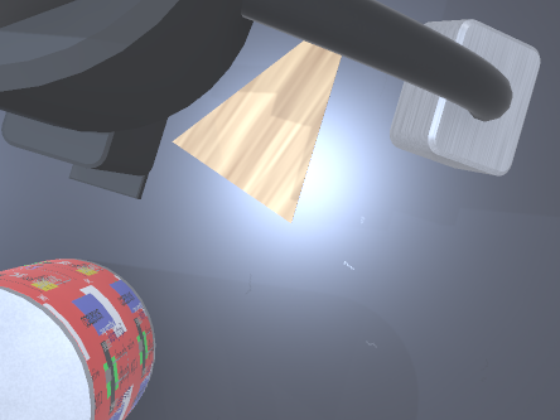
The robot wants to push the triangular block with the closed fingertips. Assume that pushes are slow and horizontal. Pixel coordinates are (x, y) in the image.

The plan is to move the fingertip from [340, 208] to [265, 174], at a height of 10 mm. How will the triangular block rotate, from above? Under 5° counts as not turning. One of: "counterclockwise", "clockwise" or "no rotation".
clockwise
